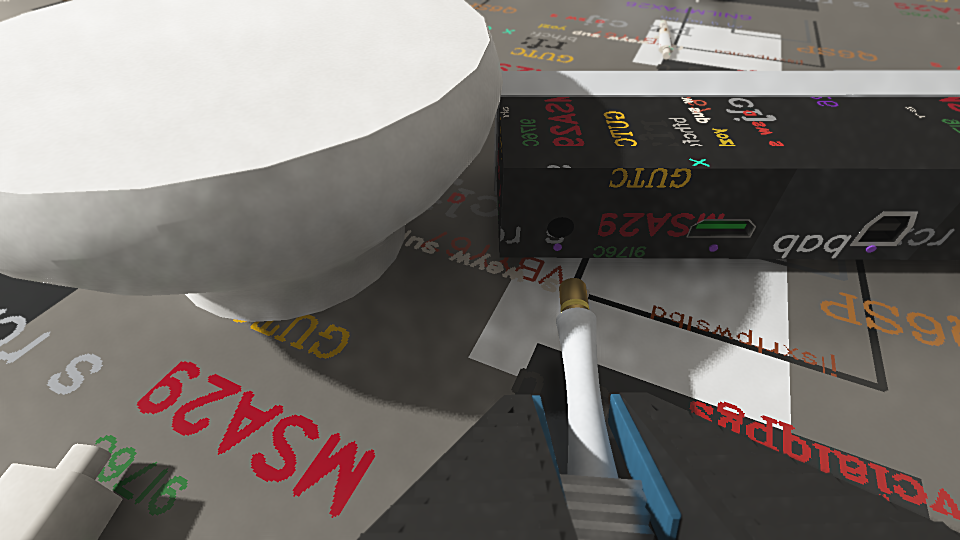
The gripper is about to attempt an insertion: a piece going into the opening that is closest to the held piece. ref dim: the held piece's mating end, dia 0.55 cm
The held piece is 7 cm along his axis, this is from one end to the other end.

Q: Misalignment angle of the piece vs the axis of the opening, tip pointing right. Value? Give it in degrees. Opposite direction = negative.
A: 3.3
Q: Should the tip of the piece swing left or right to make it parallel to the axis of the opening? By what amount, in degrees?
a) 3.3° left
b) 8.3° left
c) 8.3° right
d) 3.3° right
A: a
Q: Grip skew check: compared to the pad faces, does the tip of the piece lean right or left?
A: right
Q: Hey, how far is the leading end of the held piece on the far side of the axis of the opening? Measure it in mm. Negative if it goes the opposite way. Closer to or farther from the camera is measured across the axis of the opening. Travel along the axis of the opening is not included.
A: 0.3
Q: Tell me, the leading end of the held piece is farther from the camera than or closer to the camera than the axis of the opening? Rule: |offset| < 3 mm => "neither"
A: neither
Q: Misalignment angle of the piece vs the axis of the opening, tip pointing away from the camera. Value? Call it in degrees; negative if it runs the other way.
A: 1.2
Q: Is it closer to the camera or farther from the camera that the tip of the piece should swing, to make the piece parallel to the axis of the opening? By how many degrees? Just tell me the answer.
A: closer, 1.2°
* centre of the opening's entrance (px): [560, 227]
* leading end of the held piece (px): [572, 286]
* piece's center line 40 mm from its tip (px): [593, 488]
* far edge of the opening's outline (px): [562, 237]
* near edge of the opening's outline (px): [558, 217]
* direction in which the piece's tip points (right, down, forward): [0.08, -0.70, 0.71]
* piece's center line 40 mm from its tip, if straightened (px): [610, 489]
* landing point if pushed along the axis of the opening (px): [561, 228]
